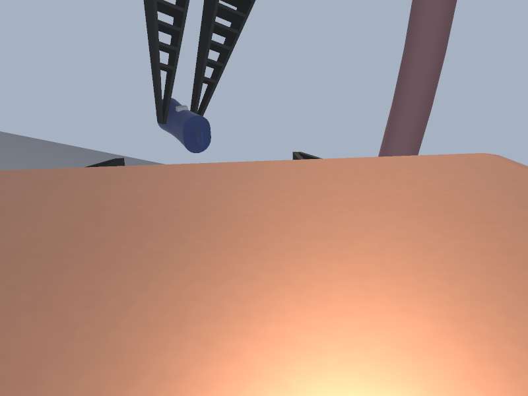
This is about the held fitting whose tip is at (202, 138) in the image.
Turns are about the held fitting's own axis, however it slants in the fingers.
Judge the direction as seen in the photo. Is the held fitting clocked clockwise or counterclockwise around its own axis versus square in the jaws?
Counterclockwise

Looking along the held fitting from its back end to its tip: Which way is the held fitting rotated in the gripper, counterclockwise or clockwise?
Clockwise

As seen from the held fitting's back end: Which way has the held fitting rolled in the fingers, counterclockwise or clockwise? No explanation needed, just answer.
Clockwise

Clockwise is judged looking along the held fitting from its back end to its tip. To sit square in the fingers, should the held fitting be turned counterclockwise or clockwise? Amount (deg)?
Counterclockwise, 22.9 degrees
